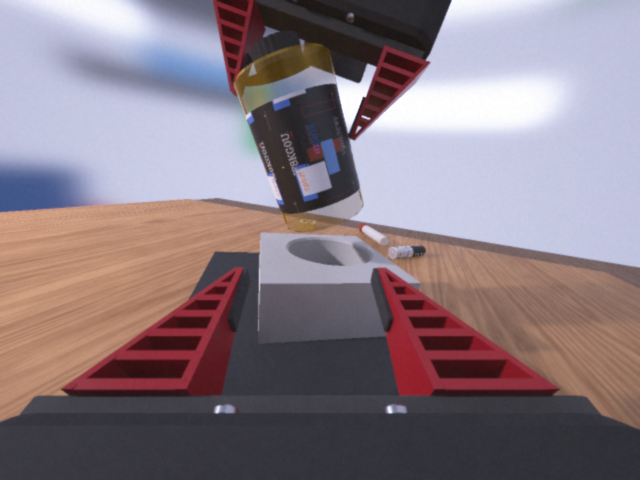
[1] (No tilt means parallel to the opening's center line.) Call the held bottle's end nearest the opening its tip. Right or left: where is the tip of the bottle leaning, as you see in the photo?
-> right
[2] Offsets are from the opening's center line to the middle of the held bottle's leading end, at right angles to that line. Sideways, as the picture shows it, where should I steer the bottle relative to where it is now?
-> Further right
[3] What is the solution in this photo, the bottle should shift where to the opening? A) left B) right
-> B
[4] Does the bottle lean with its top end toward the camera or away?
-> toward
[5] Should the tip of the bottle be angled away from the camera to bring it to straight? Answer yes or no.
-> no
